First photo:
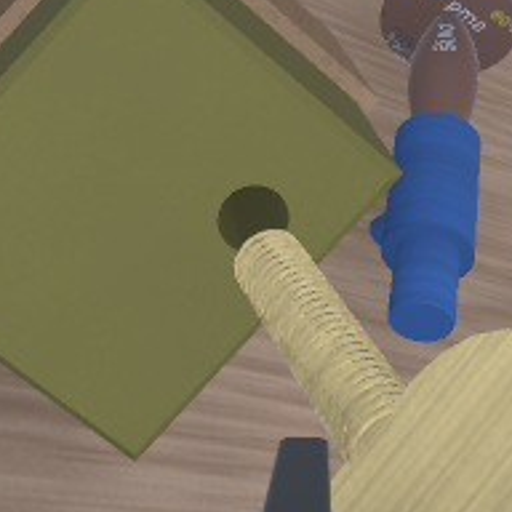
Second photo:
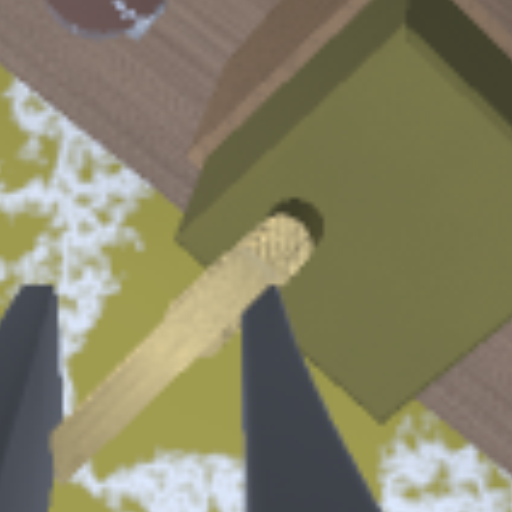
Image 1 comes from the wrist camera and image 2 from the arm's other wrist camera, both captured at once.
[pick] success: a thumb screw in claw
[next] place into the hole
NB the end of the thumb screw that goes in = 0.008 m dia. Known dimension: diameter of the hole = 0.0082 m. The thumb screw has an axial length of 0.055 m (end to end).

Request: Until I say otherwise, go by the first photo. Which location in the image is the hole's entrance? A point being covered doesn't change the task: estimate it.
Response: (253, 219)
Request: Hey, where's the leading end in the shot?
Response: (267, 260)
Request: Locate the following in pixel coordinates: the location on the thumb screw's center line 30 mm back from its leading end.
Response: (383, 435)
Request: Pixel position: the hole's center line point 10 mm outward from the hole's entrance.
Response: (262, 254)
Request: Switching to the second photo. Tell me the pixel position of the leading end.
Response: (284, 241)
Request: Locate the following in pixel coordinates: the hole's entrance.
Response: (295, 225)
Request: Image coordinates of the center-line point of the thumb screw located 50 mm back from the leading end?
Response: (126, 392)
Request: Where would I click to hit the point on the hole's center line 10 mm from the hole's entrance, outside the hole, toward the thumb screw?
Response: (287, 258)
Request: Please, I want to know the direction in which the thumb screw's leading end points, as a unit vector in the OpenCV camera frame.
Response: [0.34, -0.22, 0.91]
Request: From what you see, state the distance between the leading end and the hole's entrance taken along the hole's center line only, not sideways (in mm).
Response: 8.1 mm
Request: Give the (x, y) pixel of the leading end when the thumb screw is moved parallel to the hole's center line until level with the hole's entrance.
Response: (290, 215)
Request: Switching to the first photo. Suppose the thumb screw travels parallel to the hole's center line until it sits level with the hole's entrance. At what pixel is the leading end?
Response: (259, 231)
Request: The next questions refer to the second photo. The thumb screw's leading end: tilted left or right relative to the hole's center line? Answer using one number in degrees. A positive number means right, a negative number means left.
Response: +14
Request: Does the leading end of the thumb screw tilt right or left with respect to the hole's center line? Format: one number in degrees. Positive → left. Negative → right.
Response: -14
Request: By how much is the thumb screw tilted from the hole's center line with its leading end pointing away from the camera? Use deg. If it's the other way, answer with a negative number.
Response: +5
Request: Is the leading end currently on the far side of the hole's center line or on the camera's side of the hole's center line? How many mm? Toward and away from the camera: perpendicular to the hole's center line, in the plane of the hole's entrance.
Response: camera's side, 1.3 mm
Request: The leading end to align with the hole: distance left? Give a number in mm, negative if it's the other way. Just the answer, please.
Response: -1.0
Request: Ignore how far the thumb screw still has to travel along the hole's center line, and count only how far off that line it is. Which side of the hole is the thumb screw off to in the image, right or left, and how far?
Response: Left, 1.0 mm
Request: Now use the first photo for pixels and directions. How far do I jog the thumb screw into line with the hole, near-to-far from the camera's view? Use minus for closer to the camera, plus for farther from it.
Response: -1.6 mm
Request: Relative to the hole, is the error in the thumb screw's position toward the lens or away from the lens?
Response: Away from the lens
